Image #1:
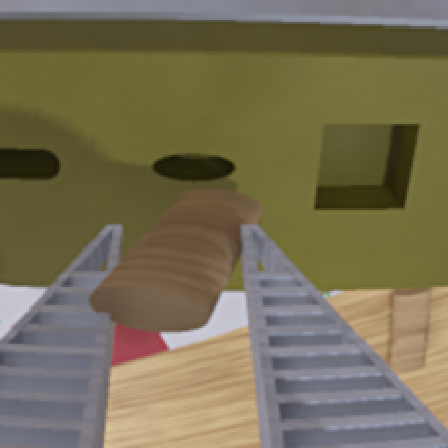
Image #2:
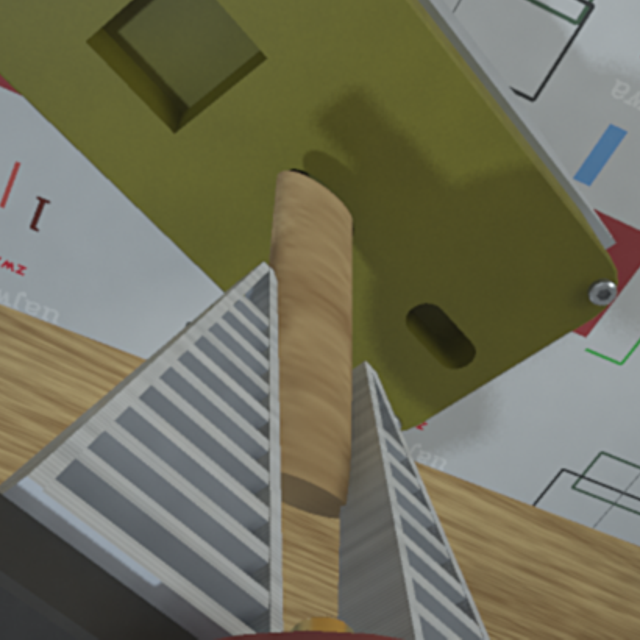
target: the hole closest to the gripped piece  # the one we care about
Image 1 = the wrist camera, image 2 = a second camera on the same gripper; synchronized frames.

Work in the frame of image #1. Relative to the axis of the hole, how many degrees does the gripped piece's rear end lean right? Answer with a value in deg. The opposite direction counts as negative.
-13

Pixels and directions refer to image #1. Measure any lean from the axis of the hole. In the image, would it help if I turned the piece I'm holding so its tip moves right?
No

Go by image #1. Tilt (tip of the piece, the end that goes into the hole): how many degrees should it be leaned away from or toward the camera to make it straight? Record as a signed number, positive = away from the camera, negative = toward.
-16°

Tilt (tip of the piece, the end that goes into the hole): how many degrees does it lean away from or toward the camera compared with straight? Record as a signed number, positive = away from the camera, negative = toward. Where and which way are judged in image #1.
16°

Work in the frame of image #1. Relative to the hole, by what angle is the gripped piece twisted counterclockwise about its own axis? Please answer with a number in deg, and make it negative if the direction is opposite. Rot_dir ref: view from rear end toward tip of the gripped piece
1

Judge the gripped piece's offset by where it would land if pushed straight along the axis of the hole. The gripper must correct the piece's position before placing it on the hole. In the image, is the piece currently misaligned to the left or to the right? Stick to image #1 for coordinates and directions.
To the right

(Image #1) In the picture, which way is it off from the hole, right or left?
right

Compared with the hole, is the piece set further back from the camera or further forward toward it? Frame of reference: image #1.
Further back
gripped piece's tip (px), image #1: (218,205)
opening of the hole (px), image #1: (193,167)
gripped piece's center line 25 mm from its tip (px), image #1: (192,244)
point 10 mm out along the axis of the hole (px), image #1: (194,190)
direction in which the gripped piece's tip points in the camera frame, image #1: [0.25, -0.16, 0.96]
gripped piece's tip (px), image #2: (315,201)
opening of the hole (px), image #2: (319,205)
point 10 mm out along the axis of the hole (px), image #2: (320,230)
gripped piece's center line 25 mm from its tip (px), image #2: (310,317)
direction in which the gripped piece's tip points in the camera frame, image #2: [0.04, -0.71, 0.70]
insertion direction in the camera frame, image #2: [0.00, -0.42, 0.91]
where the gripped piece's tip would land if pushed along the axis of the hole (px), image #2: (315,176)
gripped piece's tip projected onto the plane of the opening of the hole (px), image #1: (216,180)

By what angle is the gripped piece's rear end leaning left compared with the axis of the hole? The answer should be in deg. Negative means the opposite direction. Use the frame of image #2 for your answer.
2

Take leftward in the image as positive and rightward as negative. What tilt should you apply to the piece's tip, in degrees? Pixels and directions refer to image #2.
2°
